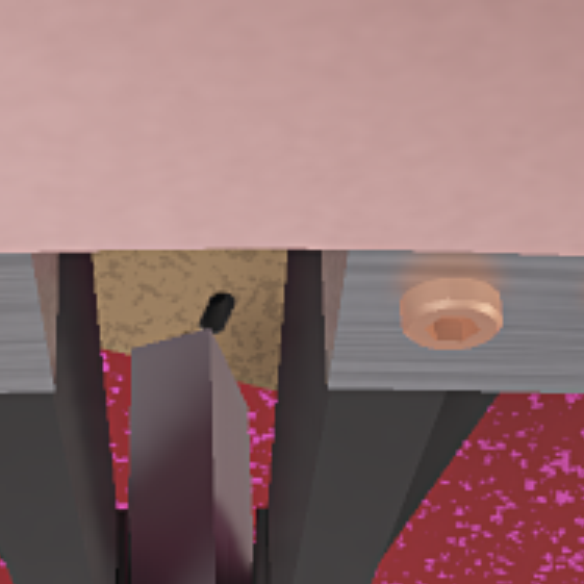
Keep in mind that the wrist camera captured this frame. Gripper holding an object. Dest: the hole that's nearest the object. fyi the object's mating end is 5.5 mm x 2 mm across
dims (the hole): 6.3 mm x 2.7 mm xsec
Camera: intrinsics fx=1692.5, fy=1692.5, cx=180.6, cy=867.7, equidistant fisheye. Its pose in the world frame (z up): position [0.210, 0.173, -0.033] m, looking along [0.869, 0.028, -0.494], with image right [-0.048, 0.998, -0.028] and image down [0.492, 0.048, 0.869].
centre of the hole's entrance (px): (217, 313)
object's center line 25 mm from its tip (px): (192, 524)
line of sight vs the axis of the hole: 42°
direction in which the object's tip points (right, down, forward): [0.00, -0.87, 0.48]
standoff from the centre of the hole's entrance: 10 mm
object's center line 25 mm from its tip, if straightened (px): (184, 522)
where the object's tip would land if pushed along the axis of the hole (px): (192, 283)

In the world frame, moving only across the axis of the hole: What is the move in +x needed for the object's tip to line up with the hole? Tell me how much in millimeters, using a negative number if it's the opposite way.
+4

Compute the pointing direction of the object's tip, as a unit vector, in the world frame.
[-0.01, -0.03, -1.00]

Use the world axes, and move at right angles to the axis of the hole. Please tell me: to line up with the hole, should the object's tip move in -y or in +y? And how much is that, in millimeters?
+y, 3 mm

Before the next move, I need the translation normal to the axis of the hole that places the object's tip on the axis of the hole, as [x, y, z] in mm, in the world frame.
[4.3, 2.9, 0.0]

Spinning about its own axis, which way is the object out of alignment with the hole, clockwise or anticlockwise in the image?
It's out anticlockwise.

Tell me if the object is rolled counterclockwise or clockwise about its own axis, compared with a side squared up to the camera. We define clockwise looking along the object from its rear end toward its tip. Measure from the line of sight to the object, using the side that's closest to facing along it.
counterclockwise

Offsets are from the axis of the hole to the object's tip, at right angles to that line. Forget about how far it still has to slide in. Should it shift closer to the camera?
No

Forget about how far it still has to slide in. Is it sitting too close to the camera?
Yes

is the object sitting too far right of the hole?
no

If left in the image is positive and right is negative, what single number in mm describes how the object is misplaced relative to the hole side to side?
+3 mm

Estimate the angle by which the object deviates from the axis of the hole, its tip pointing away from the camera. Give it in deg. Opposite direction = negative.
-1

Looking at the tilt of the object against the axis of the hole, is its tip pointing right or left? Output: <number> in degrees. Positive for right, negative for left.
-2

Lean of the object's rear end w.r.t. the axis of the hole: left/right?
right
